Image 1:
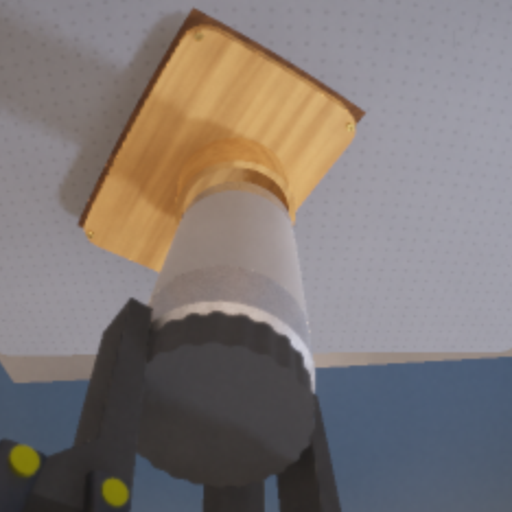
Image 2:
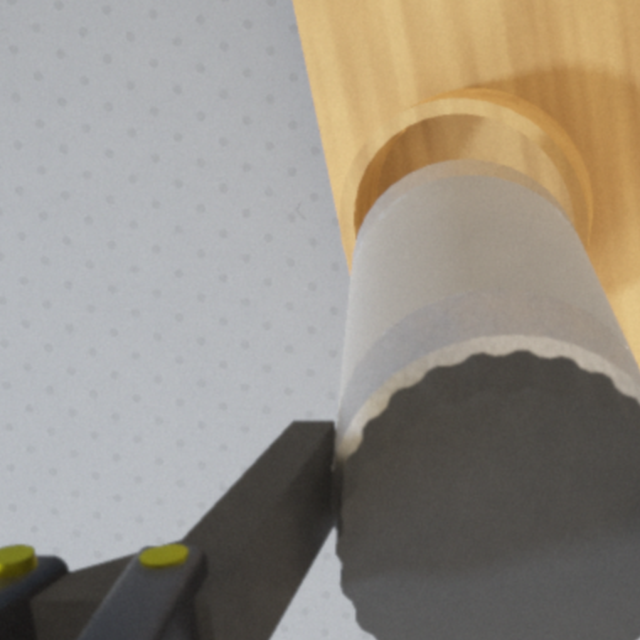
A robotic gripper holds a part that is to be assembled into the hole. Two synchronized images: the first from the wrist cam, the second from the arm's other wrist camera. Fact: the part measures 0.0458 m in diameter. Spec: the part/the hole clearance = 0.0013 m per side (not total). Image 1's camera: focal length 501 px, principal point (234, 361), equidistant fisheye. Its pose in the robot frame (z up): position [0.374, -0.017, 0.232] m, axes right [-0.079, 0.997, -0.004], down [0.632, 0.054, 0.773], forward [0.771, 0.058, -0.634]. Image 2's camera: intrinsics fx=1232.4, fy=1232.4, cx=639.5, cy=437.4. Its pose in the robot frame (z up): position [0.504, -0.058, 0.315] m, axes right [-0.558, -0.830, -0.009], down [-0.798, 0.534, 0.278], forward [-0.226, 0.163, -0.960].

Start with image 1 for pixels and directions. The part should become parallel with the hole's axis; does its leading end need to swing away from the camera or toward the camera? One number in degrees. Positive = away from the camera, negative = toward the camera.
-11

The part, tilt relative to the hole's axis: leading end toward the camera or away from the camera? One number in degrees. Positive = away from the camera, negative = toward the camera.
11

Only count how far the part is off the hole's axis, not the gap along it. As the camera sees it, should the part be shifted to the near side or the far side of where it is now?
the far side

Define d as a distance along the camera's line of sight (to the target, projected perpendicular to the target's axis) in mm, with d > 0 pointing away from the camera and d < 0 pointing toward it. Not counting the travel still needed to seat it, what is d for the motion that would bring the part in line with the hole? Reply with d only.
6

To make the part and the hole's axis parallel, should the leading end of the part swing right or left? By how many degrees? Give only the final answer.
Left, 4 degrees

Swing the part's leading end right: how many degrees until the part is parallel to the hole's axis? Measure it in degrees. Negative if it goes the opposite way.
-4

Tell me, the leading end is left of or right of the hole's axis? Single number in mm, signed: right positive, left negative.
0

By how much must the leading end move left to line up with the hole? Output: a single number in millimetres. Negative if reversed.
0

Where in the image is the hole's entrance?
(235, 215)

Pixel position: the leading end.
(236, 233)

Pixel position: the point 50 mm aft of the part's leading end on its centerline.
(230, 292)

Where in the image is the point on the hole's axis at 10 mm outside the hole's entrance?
(236, 227)

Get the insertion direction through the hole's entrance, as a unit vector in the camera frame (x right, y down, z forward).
[-0.03, -0.73, 0.68]

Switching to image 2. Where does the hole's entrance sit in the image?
(464, 227)

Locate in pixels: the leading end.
(468, 270)

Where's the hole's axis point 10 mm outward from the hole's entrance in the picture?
(457, 235)

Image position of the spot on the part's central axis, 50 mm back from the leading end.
(485, 364)

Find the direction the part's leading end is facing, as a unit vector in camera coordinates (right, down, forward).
[-0.18, -0.43, 0.88]

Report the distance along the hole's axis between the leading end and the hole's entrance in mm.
24 mm

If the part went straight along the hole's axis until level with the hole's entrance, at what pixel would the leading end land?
(483, 245)

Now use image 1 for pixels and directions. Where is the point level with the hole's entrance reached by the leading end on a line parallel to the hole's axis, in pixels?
(234, 204)

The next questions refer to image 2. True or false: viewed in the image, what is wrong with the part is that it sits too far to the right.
True

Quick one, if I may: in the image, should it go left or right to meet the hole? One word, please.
left
